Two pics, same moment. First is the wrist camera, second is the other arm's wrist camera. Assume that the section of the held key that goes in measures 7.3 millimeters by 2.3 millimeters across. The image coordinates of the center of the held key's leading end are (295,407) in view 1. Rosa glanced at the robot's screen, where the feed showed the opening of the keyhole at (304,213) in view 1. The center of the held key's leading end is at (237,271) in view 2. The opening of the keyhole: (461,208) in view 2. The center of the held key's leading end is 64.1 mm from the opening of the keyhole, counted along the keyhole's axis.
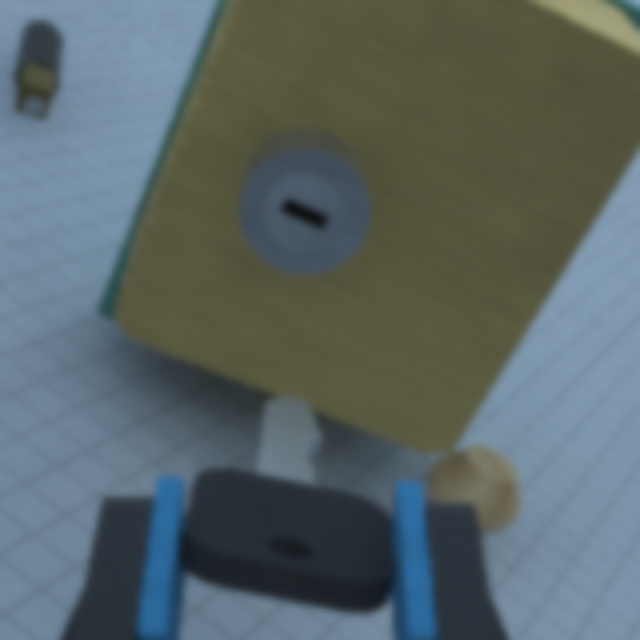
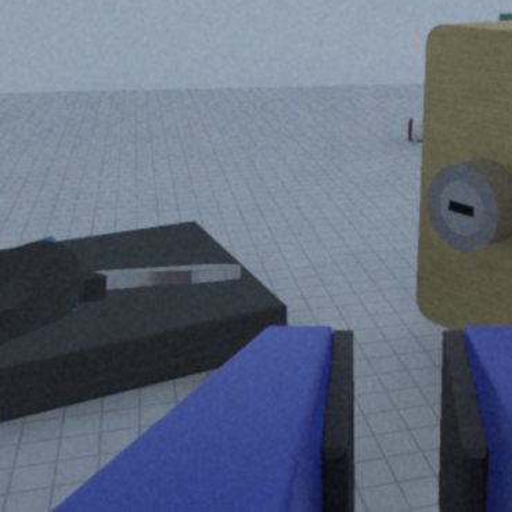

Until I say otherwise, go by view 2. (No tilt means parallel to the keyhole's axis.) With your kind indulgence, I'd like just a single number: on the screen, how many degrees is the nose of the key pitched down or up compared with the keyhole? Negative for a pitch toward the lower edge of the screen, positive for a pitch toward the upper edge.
-12°
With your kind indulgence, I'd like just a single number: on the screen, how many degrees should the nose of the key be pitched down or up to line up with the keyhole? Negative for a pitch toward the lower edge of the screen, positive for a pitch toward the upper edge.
+12°
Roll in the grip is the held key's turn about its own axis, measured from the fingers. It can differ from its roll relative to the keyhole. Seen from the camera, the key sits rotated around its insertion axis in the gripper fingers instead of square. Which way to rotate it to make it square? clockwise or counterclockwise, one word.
counterclockwise
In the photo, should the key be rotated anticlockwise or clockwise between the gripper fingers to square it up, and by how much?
It should be rotated 11° anticlockwise between the fingers.
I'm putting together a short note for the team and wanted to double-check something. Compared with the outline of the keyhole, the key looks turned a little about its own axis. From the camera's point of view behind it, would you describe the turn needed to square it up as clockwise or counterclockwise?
Clockwise
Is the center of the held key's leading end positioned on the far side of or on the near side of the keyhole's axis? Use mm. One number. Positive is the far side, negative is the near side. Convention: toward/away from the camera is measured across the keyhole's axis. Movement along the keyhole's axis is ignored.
0.7
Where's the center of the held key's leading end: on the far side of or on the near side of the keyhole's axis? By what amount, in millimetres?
0.7 mm to the far side
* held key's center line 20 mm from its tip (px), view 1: (292,469)
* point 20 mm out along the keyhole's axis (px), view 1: (303,265)
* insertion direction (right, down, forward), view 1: [0.00, -0.59, 0.81]
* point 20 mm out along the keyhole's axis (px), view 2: (405,226)
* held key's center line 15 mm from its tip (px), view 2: (160,276)
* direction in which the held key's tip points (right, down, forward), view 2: [0.74, 0.05, 0.67]
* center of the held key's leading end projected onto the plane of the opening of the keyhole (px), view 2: (457,202)
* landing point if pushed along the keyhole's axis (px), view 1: (299,203)
